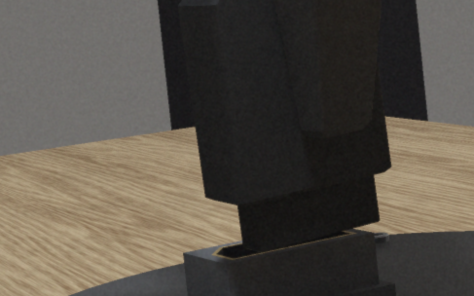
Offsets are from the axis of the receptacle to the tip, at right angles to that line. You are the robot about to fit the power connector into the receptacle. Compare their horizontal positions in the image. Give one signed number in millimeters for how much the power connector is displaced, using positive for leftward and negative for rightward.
-5 mm

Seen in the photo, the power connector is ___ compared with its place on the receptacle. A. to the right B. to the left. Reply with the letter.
A

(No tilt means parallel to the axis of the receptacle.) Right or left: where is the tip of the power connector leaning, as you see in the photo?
right

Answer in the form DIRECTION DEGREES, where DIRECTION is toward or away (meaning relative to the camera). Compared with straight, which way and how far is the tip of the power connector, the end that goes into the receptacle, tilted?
away 2.1

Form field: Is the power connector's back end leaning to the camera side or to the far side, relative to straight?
The back end leans 2.1° to the camera side.

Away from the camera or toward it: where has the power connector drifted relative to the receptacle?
Toward it

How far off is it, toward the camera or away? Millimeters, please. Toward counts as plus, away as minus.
+13 mm

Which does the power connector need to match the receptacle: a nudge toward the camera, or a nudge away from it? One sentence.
It needs a nudge away from the camera.
